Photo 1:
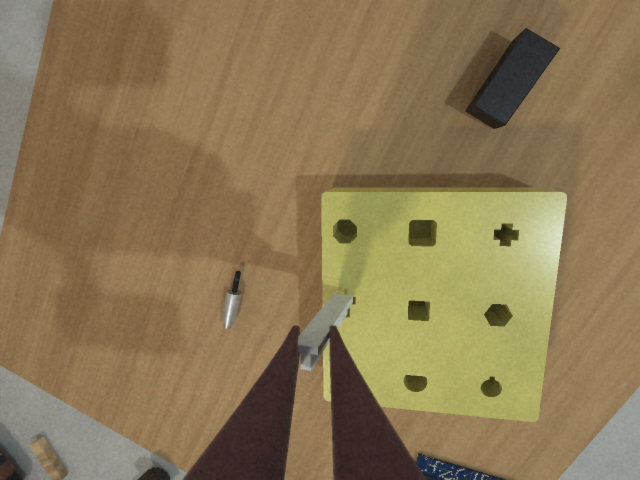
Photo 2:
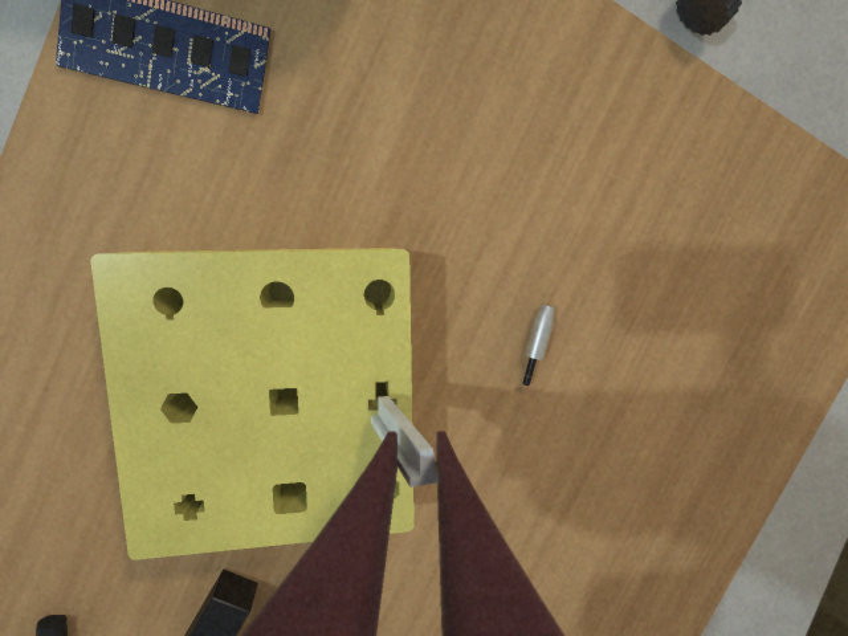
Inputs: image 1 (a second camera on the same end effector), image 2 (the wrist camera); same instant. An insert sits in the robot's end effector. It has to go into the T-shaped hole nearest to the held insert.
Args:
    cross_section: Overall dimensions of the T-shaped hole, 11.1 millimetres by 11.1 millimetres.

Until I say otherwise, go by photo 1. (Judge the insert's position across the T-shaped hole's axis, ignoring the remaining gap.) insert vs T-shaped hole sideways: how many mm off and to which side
1 mm, left

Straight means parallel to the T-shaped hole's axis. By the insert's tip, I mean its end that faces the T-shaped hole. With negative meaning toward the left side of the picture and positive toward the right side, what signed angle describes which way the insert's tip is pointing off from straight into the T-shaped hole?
+8.9°

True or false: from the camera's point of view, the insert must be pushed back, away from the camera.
True

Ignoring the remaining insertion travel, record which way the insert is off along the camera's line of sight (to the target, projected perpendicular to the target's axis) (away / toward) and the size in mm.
Toward, 3 mm

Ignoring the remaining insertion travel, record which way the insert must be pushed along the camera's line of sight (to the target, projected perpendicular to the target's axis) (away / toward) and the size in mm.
Away, 3 mm

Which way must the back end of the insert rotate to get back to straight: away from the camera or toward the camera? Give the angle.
Toward the camera, 3.6°

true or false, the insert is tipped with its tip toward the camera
true

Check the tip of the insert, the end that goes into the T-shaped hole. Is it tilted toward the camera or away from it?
Toward the camera
